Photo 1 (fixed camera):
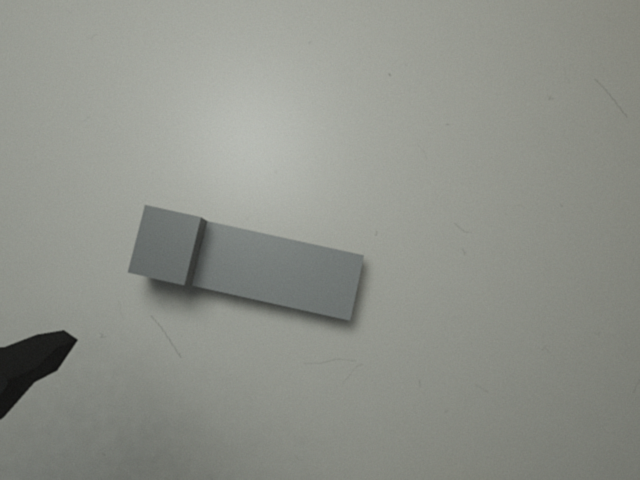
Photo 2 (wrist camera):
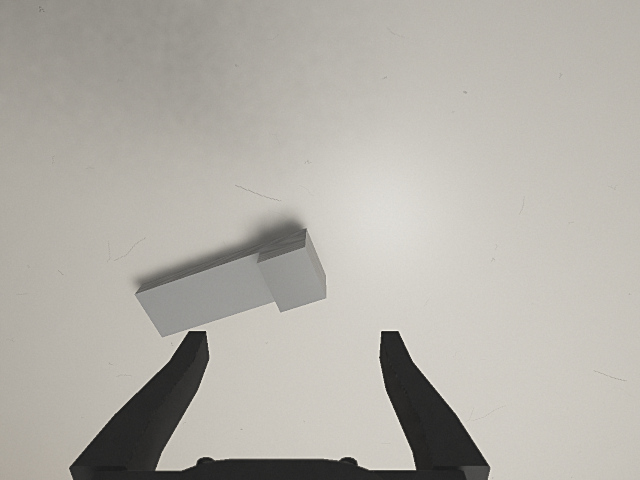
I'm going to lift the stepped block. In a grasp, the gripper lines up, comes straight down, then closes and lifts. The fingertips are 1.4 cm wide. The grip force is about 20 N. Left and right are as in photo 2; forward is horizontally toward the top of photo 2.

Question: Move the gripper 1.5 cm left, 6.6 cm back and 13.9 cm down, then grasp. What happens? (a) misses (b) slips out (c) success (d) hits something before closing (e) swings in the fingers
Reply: b
